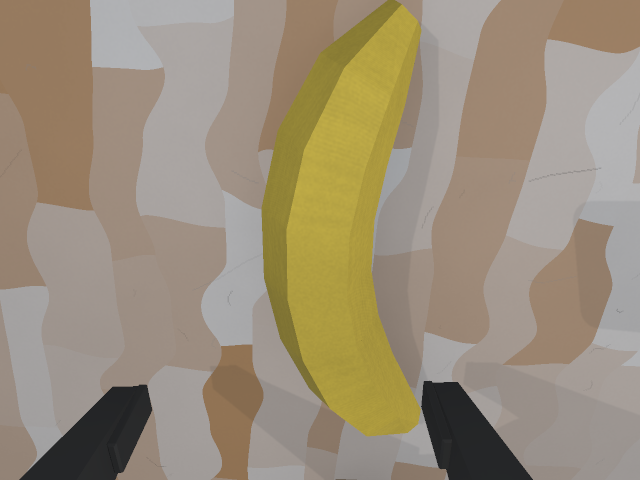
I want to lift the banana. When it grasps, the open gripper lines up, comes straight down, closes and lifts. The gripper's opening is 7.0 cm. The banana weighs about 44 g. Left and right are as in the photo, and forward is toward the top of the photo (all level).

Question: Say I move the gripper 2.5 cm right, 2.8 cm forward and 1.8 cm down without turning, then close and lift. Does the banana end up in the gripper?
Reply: Yes.

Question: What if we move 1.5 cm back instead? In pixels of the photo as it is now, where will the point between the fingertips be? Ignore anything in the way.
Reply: (287, 438)

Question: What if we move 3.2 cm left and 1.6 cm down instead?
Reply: (179, 356)

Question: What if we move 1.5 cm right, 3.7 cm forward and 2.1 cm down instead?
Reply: (341, 231)
